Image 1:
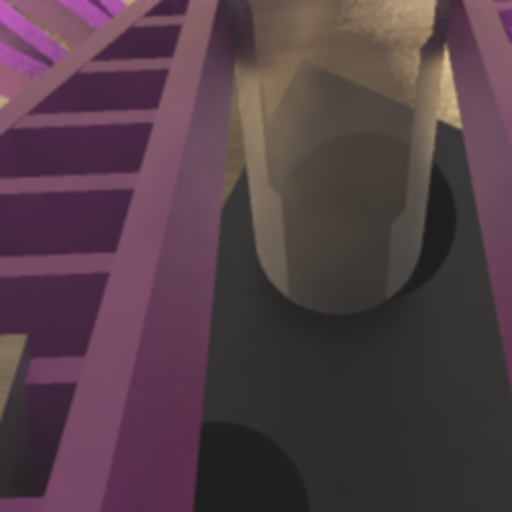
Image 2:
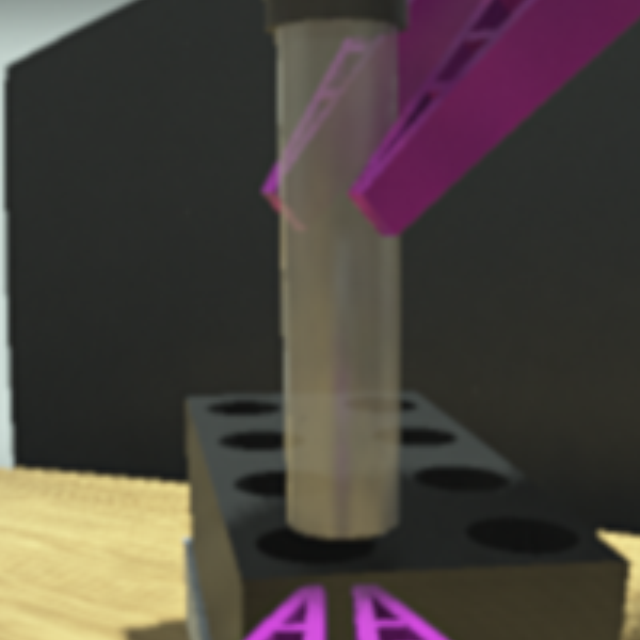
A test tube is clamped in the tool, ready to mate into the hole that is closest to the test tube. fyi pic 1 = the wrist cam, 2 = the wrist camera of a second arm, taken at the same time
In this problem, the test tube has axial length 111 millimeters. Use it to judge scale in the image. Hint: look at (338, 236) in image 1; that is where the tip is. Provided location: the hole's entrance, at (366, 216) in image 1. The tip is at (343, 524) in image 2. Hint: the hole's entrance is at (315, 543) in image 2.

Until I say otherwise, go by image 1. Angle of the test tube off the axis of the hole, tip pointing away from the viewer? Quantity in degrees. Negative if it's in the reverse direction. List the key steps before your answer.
Tip at (338, 236)
50 mm back along its center line: (339, 83)
If it were straight, that would be at (329, 91)
The difference has a component of 8.1 px away from the viewer
At about 8.25 px/mm, that's 8.1 / 8.25 = 1.0 mm
Its tail end leans asin(1.0 / 50) = 1° that way, so its tip points toward the viewer
Answer: -1
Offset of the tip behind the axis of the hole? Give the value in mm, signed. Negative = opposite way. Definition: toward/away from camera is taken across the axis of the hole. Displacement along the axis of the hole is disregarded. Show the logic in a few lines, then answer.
Image 1: tip at (338, 236), hole at (366, 216)
Image 2: tip at (343, 524), hole at (315, 543)
Let g be the gap along the axis, d the offset away from image 1's camera, and s the offset to the right in image 1
s ≈ -3.9 mm
In image 1 it looks -2.7 mm out along the axis: 0.33 g + 0.94 d + 0.02 s = -2.7
In image 2 it looks 4.0 mm out along the axis: 0.94 g - 0.2 d + 0.26 s = 4.0
Solving: g = 4.4 mm, d = -4.3 mm
Answer: -4.3
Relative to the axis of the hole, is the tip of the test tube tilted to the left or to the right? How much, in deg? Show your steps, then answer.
Tip at (338, 236)
50 mm back along its center line: (339, 83)
If it were straight, that would be at (329, 91)
The difference has a component of 9.8 px to the right
At about 8.98 px/mm, that's 9.8 / 8.98 = 1.1 mm
Its tail end leans asin(1.1 / 50) = 1° that way, so its tip points to the left
Answer: 1° left
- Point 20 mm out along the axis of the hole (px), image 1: (365, 164)
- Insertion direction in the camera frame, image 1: [0.04, 0.44, 0.90]
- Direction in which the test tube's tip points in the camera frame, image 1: [0.02, 0.46, 0.89]
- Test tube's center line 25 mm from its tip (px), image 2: (342, 405)
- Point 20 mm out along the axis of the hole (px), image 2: (316, 450)
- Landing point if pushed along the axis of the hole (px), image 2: (343, 544)
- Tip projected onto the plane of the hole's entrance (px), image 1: (339, 246)
